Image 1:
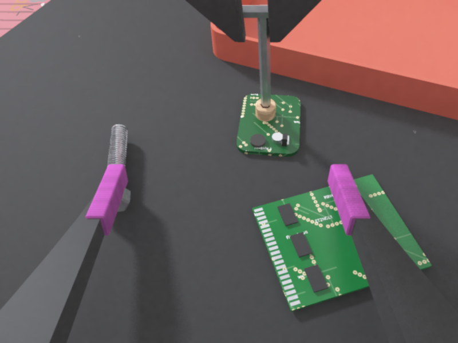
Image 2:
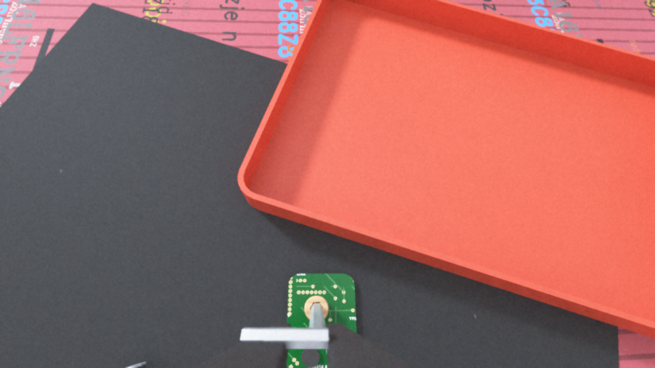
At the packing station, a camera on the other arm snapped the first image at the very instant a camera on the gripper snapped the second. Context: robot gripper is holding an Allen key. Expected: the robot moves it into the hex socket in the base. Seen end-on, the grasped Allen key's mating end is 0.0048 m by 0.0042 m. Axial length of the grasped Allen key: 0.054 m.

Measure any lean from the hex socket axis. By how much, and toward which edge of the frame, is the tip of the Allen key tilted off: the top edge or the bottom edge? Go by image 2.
6° toward the top edge
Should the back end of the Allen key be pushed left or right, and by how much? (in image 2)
Right, 2°
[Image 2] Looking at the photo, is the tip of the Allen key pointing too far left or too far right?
It's pointing too far right.
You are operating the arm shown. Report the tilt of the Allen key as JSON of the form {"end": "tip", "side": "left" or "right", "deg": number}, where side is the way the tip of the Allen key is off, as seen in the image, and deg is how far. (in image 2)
{"end": "tip", "side": "right", "deg": 2}
